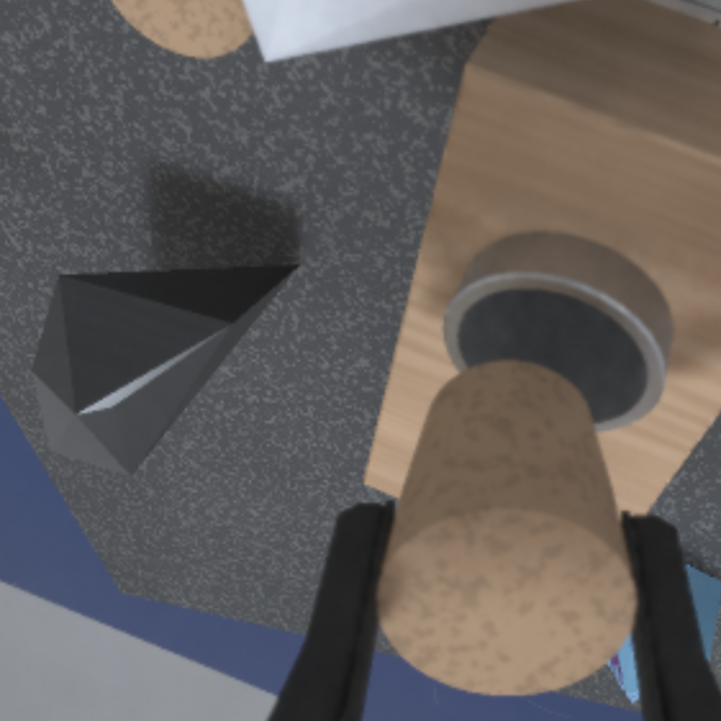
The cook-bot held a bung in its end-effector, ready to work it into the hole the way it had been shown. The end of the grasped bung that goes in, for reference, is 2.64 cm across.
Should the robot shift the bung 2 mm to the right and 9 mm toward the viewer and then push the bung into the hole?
Not yet. Swing the bung's rear end 12° to the left and 17° away from the viewer, pivoting on its leading end. Then make that move, and push it straight in.
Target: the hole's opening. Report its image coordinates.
(549, 360)
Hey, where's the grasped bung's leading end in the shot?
(509, 429)
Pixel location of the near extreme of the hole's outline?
(571, 296)
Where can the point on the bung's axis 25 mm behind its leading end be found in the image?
(506, 585)
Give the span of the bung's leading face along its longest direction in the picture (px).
165 px
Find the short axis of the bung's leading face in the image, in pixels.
132 px
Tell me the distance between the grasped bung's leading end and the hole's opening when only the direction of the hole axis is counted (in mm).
6 mm
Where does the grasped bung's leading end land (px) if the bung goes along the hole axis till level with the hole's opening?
(521, 392)
